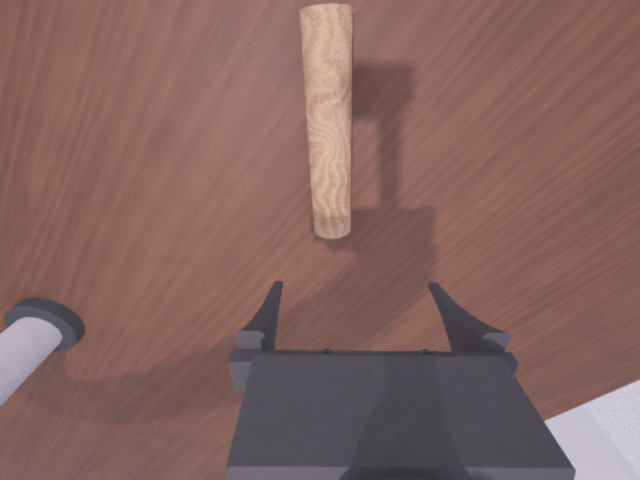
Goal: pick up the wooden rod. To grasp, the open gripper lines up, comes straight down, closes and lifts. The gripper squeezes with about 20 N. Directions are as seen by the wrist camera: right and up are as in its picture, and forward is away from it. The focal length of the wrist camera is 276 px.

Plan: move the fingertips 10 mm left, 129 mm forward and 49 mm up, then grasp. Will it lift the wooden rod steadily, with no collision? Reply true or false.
false

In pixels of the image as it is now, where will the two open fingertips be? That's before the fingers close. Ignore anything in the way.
[290, 214] and [368, 215]
